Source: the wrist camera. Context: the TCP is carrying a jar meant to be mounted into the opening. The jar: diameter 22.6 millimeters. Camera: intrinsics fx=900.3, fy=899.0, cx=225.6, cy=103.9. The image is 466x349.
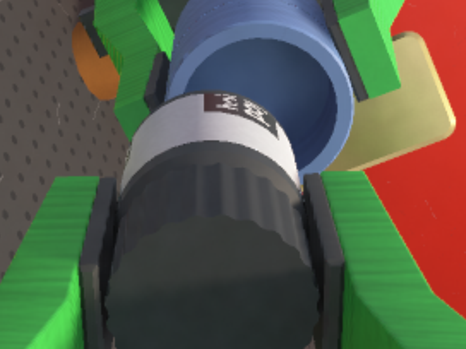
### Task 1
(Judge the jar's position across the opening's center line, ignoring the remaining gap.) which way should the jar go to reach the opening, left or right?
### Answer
right

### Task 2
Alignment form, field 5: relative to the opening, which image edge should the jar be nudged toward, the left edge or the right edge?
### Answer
Right edge

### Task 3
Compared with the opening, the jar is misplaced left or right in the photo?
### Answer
Left

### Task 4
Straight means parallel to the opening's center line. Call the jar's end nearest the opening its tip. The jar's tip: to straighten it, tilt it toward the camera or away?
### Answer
Toward, by 2°.

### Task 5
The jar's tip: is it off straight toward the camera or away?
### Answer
Away, by 2°.

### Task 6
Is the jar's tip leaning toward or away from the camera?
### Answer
It's leaning away from the camera.
